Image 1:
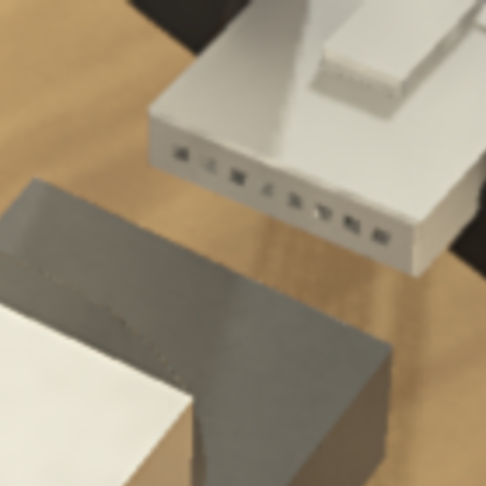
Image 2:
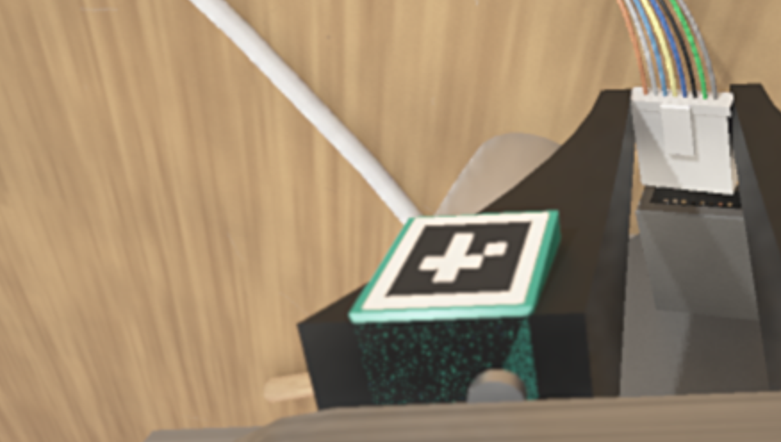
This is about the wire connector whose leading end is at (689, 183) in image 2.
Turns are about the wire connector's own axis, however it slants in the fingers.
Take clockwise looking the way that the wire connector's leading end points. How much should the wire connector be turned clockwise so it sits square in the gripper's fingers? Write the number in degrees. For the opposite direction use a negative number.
-18
